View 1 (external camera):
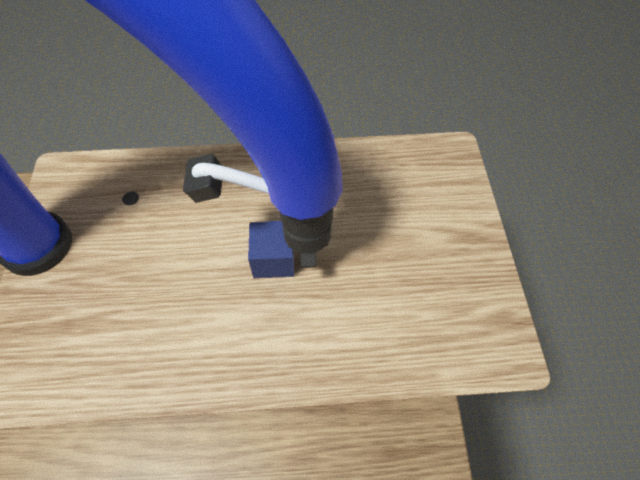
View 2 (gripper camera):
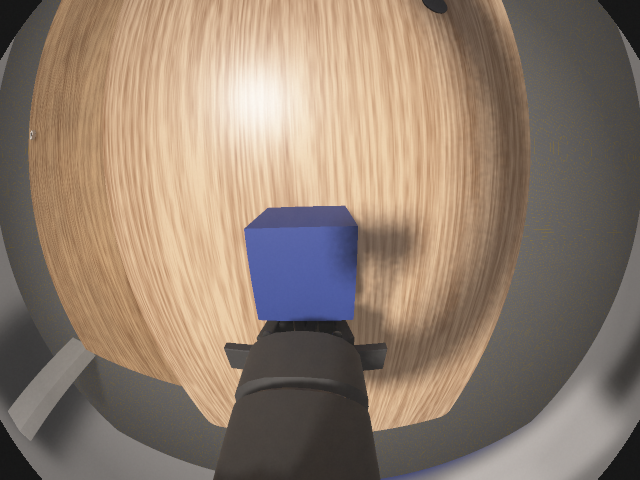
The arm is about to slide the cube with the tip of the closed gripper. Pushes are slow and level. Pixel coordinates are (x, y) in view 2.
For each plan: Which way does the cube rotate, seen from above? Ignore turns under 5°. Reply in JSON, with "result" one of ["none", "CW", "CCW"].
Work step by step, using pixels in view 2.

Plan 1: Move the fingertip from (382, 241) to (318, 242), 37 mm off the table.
Center of mass: (305, 258)
Looking along the push, its line passes 13 mm right of the center of mass.
Pushing on the right turns it counterclockwise.
Answer: {"result": "CCW"}
